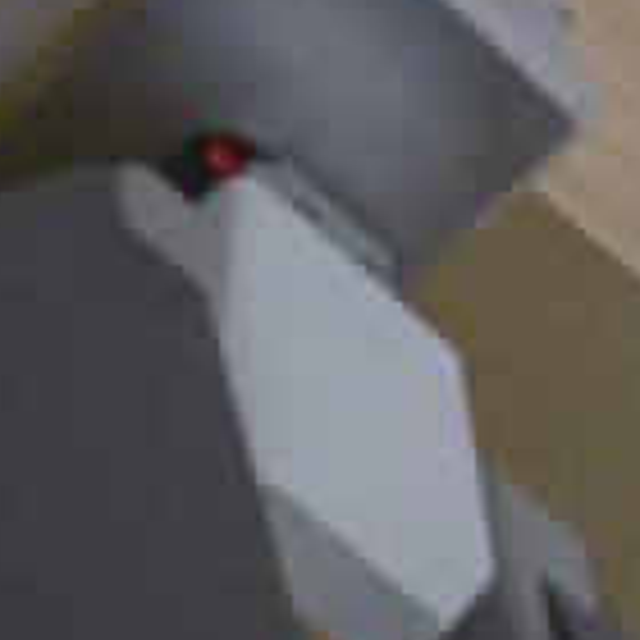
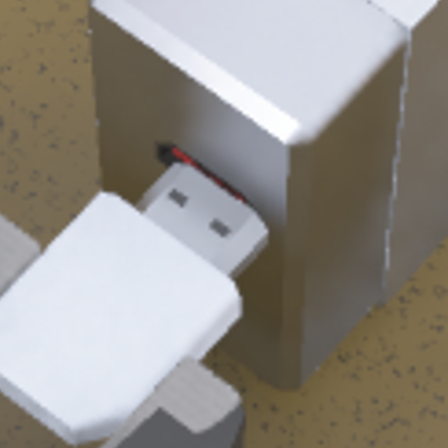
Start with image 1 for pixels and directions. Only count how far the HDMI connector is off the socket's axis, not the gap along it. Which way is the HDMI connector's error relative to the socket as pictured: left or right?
Right

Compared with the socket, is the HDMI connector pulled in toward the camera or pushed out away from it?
Pushed out
